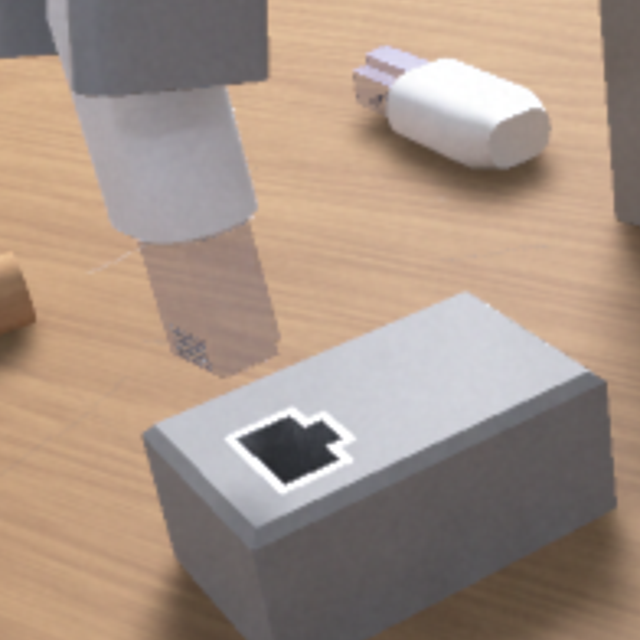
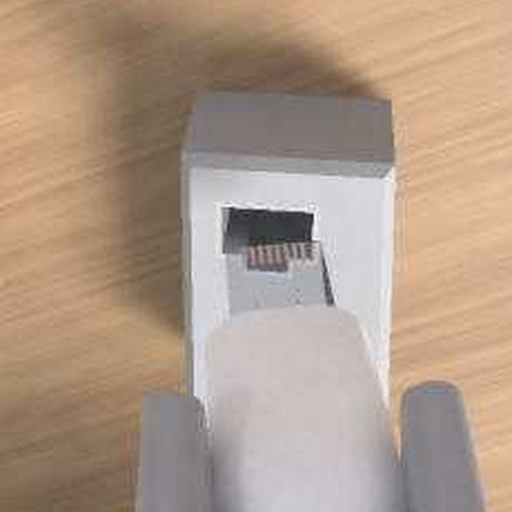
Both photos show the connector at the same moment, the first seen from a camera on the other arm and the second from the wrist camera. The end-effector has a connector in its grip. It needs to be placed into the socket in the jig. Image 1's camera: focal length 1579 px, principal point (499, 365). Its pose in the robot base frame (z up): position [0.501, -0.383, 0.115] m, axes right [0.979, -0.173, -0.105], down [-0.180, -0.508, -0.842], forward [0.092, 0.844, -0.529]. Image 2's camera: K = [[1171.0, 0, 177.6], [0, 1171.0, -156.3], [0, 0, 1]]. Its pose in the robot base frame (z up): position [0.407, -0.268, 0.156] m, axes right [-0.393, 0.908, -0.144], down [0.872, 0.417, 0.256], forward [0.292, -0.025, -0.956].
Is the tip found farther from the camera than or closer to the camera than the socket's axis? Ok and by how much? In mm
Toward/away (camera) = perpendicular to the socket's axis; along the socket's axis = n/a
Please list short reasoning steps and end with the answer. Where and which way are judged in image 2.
Image 2: tip at (273, 266), socket at (267, 233)
Image 1: tip at (224, 355), socket at (287, 449)
Let g be the gap along the axis, d the offset away from image 2's camera, and s the offset to the right in image 2
s ≈ 1.3 mm
In image 2 it looks 3.7 mm out along the axis: 0.55 g + 0.83 d - 0.01 s = 3.7
In image 1 it looks 10.8 mm out along the axis: 0.83 g + 0.15 d + 0.53 s = 10.8
Solving: g = 12.9 mm, d = -4.1 mm
Final answer: 4.1 mm closer

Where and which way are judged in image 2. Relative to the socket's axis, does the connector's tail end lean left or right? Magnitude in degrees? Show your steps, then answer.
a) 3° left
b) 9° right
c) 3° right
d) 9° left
Tip at (273, 266)
30 mm back along its center line: (303, 457)
If it were straight, that would be at (253, 454)
The difference has a component of 50.0 px right
At about 10.54 px/mm, that's 50.0 / 10.54 = 4.7 mm
Its tail end leans asin(4.7 / 30) = 9° that way, so its tip points left
Final answer: b

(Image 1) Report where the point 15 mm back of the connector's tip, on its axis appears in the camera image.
(185, 220)

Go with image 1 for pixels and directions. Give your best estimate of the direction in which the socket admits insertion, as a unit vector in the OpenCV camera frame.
[0.11, 0.84, 0.53]

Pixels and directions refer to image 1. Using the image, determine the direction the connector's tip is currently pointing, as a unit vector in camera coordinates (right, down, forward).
[0.19, 0.90, 0.40]

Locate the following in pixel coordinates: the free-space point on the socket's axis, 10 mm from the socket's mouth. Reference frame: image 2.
(261, 279)

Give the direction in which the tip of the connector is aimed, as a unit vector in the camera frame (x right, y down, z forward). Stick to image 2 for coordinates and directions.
[-0.01, -0.26, 0.97]

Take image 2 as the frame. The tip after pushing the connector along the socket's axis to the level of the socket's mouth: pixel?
(280, 207)

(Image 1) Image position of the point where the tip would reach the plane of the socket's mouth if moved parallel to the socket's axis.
(248, 456)
